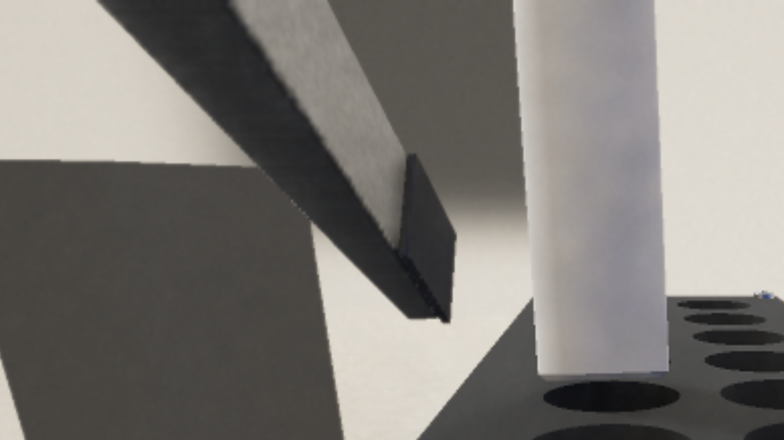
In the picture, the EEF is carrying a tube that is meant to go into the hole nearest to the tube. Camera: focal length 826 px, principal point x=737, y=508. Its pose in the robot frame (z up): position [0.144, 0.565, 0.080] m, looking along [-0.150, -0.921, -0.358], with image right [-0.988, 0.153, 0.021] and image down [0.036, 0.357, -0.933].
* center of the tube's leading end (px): x=604, y=378
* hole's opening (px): x=612, y=395
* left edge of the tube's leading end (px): x=545, y=379
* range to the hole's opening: 14.8 cm
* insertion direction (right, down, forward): [-0.02, 0.93, 0.36]
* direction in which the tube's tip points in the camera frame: [0.03, 0.98, 0.18]
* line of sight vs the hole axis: 77 degrees
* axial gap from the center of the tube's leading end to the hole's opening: 2.6 mm
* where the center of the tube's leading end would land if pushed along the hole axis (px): x=605, y=392
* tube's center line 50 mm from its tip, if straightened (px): x=592, y=59
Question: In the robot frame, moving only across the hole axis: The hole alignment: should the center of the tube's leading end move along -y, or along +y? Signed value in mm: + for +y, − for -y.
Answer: 2.2
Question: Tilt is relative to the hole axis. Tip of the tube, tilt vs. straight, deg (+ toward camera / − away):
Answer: 11°
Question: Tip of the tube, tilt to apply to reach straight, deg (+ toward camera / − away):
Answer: -11°
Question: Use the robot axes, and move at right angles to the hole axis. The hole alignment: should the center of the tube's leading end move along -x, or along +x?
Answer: -x
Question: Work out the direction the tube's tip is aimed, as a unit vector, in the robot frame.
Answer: [-0.02, 0.19, -0.98]
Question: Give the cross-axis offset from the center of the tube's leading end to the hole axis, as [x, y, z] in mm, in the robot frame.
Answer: [-1.2, 2.2, 0.0]
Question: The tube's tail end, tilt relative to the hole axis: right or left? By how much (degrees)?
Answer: left, 1 degree
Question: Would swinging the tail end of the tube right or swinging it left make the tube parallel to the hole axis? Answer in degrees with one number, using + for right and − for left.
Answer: 1
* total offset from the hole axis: 2.5 mm
